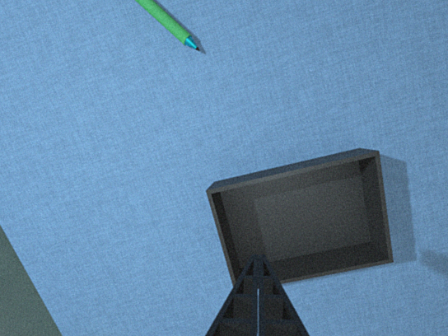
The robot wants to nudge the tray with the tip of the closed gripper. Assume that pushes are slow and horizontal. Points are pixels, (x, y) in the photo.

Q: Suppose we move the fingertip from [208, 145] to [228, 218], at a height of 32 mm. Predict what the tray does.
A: It slides, and turns counterclockwise by about 20° (seen from above).
